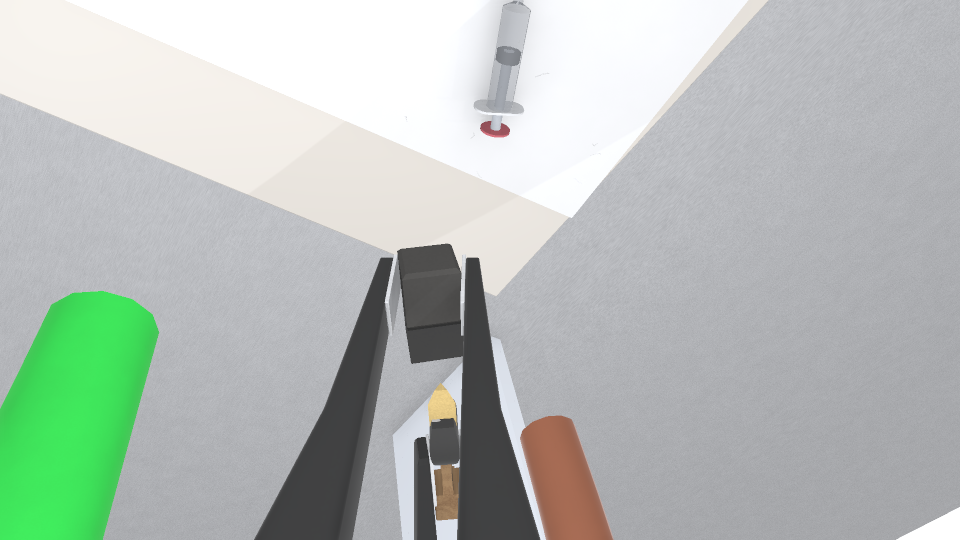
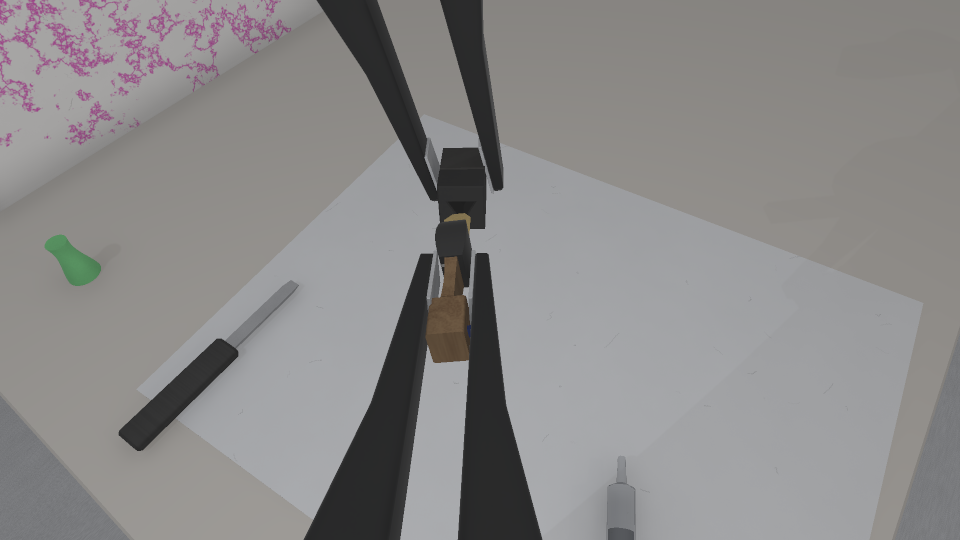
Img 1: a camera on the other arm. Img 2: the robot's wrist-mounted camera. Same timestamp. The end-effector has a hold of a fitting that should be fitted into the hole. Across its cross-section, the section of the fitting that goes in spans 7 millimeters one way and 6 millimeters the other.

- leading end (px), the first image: (440, 387)
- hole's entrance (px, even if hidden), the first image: (434, 343)
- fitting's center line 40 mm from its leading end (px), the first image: (448, 492)
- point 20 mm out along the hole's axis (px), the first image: (439, 405)
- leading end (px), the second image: (459, 216)
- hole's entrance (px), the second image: (461, 208)
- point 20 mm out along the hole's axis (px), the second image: (457, 251)
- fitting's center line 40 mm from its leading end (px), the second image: (449, 327)
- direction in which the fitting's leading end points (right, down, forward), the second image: [0.02, -0.66, 0.75]
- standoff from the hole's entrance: 10.5 mm
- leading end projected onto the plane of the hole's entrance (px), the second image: (461, 195)
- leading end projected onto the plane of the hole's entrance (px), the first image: (437, 353)
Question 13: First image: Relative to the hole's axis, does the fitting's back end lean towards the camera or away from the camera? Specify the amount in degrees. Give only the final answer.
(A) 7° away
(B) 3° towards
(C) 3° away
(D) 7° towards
C
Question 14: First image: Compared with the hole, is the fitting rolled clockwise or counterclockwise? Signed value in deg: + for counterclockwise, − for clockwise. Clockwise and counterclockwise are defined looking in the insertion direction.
+7
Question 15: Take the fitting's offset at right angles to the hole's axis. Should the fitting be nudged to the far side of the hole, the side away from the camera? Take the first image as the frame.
Yes
